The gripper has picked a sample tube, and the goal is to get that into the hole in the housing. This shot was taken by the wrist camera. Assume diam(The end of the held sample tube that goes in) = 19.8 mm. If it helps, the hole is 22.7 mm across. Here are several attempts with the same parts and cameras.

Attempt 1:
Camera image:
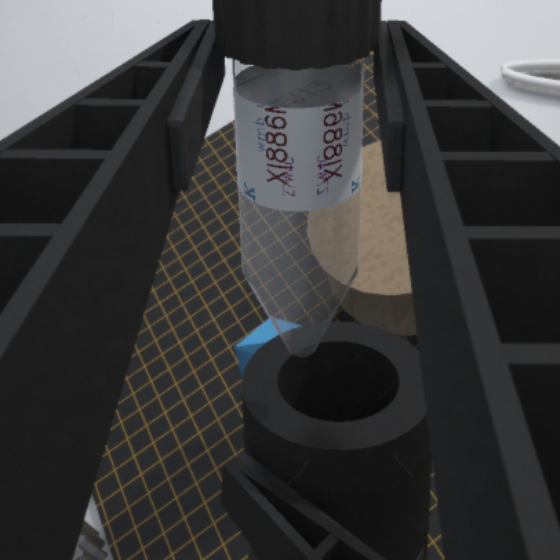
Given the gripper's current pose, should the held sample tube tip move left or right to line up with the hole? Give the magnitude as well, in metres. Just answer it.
right, 0.0065 m
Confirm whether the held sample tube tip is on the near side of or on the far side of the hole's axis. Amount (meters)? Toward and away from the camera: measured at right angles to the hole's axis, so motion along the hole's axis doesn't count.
near side, 0.0052 m
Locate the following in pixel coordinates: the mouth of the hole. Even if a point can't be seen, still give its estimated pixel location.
(338, 378)

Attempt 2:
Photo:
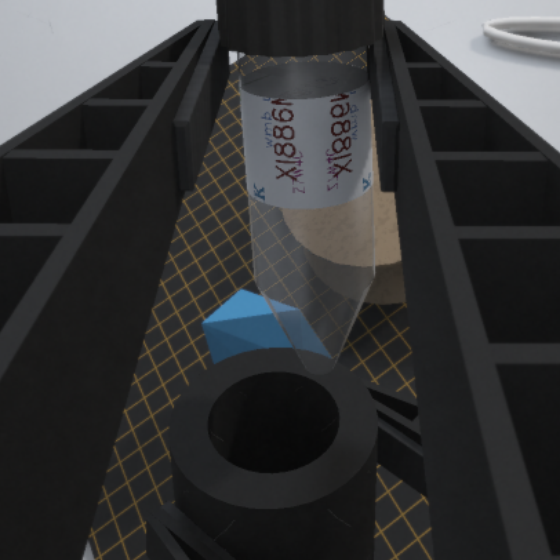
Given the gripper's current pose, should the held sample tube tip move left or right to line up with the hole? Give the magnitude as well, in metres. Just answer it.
left, 0.0080 m
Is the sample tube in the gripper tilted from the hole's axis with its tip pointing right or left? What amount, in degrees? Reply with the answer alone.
right, 2°
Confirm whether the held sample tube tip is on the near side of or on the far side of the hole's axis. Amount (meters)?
far side, 0.0010 m
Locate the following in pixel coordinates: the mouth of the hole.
(273, 418)

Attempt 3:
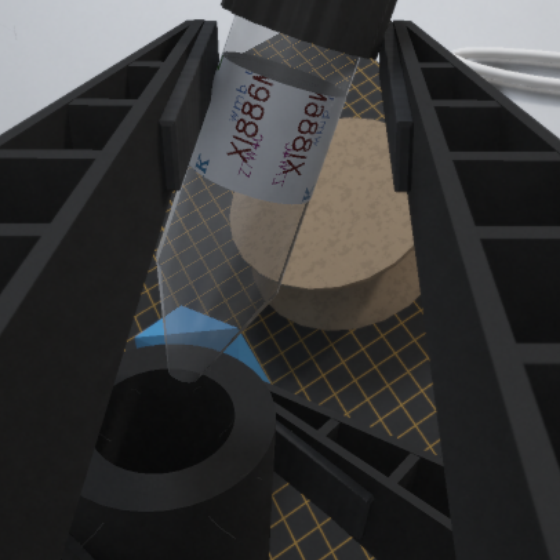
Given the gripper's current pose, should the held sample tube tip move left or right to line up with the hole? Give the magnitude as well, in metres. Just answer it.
left, 0.0031 m
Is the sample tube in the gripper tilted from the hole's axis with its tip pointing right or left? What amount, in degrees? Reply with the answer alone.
left, 17°
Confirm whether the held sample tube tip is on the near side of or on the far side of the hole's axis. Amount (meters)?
far side, 0.0017 m
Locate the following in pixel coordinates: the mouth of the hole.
(163, 416)

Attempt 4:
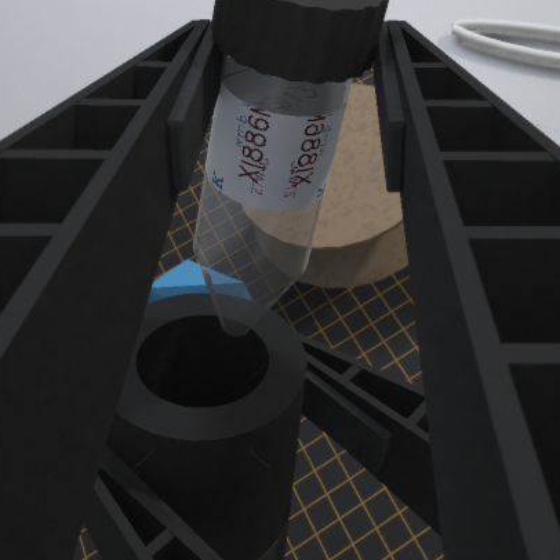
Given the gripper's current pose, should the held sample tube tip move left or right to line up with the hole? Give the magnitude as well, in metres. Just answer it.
left, 0.0053 m
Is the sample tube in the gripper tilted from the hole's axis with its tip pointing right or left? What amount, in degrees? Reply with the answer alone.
left, 5°
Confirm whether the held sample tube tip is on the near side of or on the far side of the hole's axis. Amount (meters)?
far side, 0.0068 m
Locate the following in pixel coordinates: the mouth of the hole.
(203, 358)

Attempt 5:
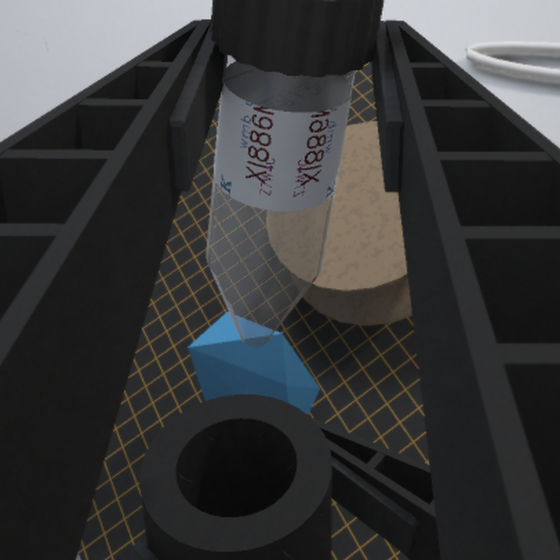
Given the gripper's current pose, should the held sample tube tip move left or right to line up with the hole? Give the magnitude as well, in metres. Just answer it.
left, 0.0043 m
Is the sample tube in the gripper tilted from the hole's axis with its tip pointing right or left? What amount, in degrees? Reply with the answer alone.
left, 8°
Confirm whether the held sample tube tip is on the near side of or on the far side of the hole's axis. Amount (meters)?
far side, 0.0018 m
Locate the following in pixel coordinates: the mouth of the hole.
(236, 464)

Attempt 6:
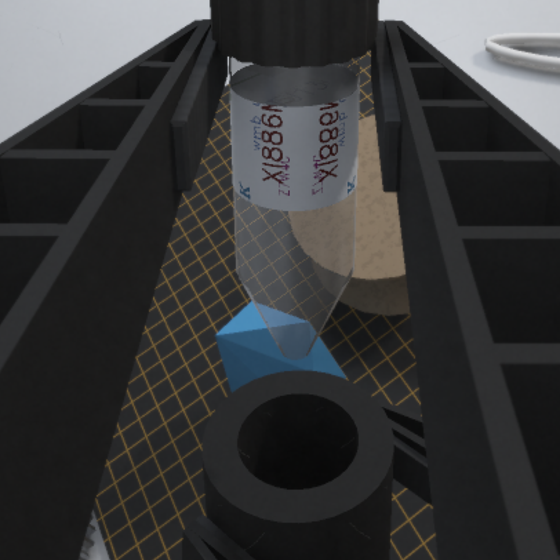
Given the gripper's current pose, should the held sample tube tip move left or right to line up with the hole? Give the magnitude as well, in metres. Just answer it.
right, 0.0002 m
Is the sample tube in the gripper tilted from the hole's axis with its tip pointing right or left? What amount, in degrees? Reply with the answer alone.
left, 1°
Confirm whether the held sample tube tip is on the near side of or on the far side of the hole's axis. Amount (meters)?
near side, 0.0020 m
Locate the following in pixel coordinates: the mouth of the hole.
(298, 438)

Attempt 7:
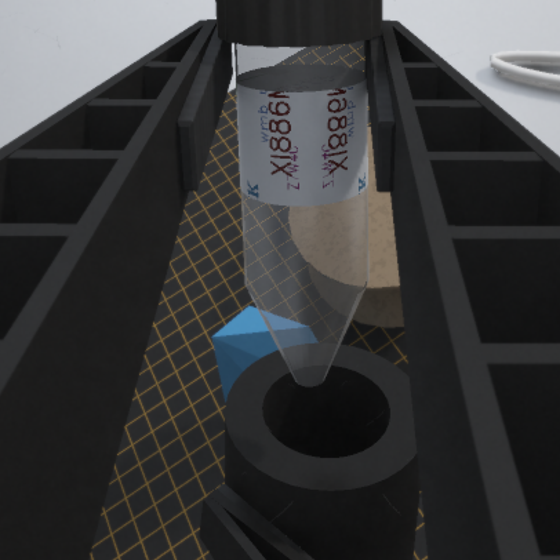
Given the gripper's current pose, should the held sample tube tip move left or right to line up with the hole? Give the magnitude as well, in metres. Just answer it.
right, 0.0031 m
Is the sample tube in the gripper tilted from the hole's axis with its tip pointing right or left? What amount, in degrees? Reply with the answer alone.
right, 4°
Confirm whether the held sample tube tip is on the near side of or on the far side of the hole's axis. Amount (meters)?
near side, 0.0071 m
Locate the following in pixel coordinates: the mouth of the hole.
(326, 408)

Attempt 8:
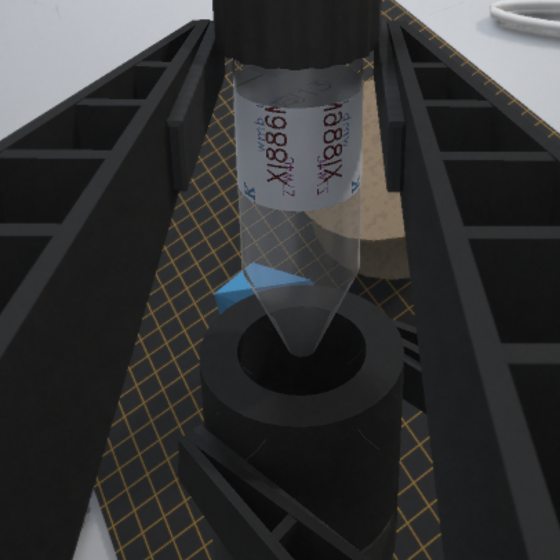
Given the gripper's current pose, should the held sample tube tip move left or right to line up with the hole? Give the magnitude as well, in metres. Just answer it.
0.0000 m
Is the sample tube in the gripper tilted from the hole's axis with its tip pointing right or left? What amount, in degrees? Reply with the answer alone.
0°
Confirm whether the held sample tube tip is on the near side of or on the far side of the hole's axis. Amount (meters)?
0.0000 m
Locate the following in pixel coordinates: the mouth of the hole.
(302, 347)
